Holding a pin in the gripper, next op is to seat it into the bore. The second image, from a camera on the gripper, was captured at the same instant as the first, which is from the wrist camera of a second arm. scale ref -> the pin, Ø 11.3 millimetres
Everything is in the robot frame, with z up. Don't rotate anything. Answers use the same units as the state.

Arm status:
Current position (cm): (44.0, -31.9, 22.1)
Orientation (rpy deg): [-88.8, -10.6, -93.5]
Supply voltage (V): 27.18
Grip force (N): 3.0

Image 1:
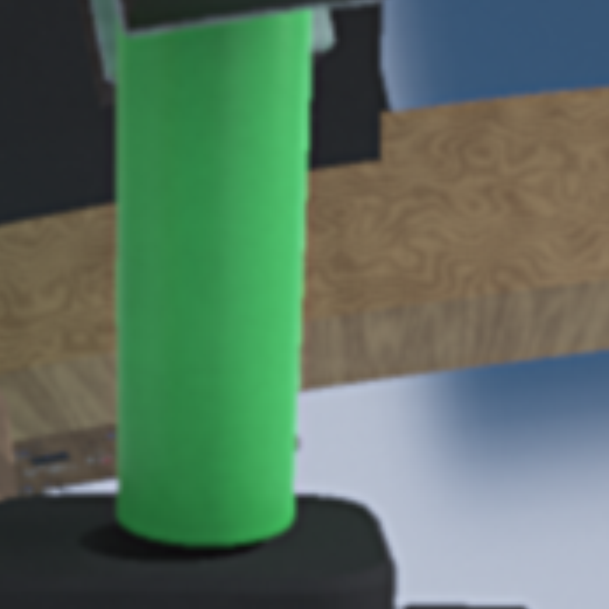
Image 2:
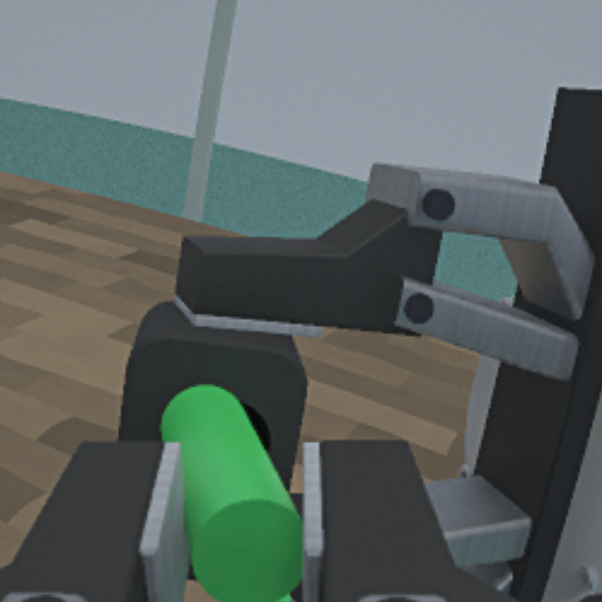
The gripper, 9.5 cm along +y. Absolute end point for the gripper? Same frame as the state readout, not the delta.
(44.0, -22.4, 22.1)
